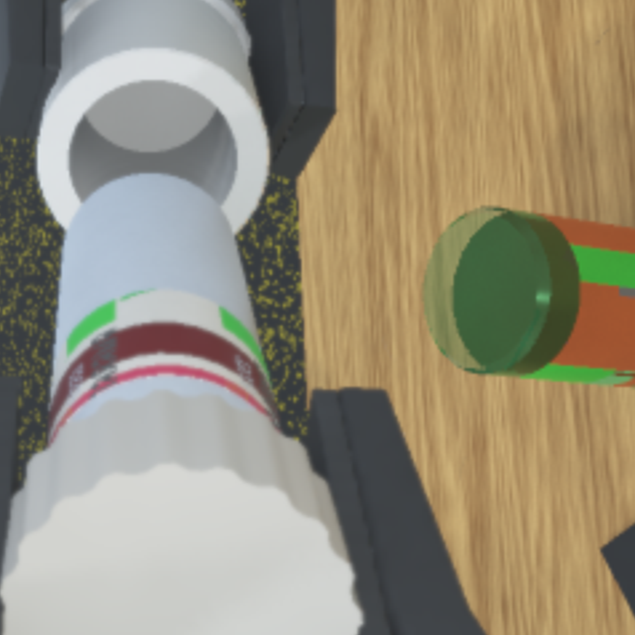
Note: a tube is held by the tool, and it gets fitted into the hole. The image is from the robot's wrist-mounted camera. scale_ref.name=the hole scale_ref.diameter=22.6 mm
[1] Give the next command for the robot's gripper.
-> Tilt the tube's tail end 3° further from the camera, pivoting on its tip. Move the tube 1 mm to the right and 8 mm nearer to the camera. Then push it straight in.
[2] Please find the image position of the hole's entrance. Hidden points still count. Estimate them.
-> [152, 161]
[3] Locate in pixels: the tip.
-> [149, 253]
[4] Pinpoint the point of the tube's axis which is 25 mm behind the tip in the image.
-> [154, 327]
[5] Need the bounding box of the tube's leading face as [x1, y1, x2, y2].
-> [72, 179, 226, 325]
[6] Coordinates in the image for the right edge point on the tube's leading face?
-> [227, 250]
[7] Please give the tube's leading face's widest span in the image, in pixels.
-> 155
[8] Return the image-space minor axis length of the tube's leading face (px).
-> 145
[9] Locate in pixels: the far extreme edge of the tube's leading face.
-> [151, 325]
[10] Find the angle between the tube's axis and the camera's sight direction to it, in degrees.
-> 19
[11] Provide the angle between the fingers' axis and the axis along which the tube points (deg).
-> 12
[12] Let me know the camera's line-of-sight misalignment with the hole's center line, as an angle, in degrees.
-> 19
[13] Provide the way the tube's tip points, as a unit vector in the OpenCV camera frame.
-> [0.07, -0.29, 0.96]
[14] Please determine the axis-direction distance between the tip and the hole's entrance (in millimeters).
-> 12
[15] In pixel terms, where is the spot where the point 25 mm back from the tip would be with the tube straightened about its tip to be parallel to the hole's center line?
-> [151, 336]
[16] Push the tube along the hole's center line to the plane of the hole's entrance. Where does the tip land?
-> [148, 219]
